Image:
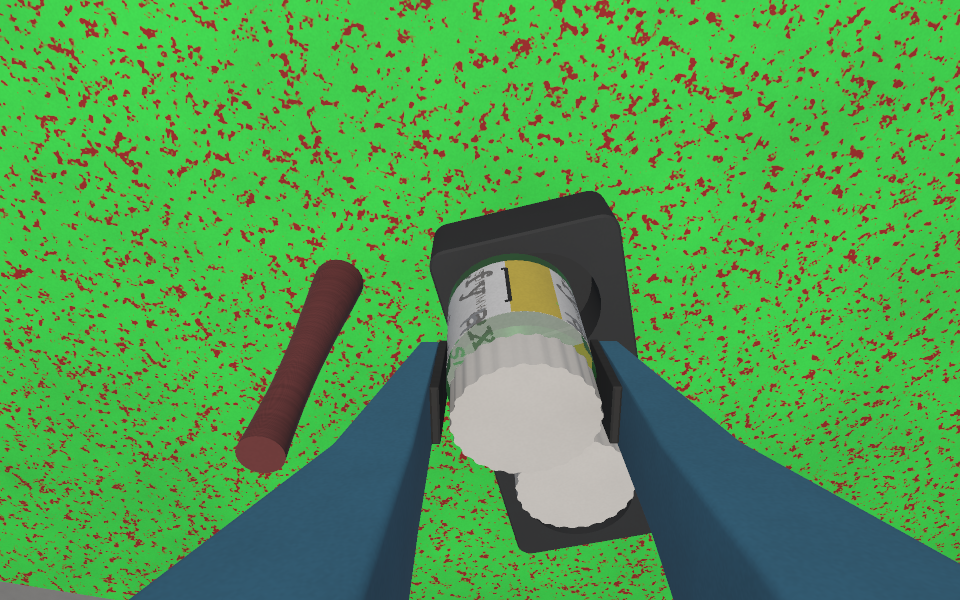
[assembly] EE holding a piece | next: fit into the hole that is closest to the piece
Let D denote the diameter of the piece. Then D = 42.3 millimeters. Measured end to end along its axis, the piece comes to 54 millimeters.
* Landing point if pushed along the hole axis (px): (510, 300)
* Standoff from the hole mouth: 3.1 mm
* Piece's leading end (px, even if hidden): (510, 305)
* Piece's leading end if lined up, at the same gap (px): (538, 314)
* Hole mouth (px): (538, 310)
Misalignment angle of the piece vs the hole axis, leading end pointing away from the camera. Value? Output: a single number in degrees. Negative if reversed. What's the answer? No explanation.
-5
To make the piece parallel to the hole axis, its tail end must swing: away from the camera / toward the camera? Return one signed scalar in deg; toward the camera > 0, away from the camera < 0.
5
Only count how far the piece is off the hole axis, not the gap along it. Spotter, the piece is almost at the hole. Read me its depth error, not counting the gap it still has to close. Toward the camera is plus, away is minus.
+5.5 mm
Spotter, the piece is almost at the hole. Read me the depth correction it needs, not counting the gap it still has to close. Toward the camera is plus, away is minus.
-5.5 mm
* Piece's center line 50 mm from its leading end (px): (524, 410)
